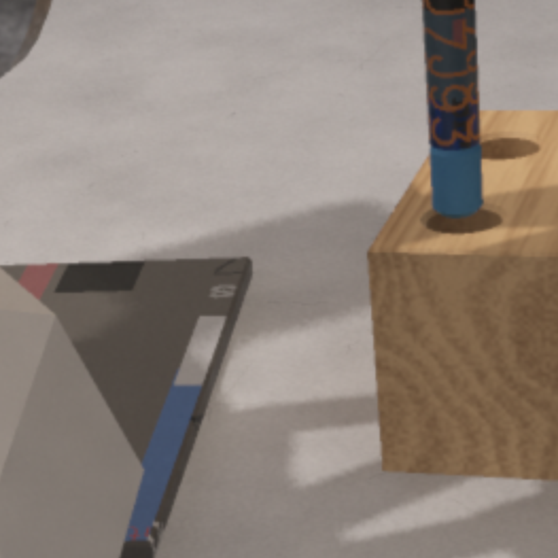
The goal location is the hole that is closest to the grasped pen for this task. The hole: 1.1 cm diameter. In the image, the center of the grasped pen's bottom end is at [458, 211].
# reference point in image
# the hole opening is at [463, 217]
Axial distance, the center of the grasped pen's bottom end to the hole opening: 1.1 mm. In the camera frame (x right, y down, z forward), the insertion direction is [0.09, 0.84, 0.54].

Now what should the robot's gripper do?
It's lined up and straight, so slide it straight in.
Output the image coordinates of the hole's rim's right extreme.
[502, 215]
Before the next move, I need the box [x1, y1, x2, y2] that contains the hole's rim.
[425, 203, 502, 232]
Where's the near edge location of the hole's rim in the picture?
[464, 231]
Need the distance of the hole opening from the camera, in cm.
33.6 cm
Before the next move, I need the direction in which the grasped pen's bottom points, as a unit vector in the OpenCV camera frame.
[0.08, 0.84, 0.54]
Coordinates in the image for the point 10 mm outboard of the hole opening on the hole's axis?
[460, 150]
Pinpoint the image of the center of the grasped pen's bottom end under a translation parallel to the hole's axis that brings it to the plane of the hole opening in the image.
[458, 218]
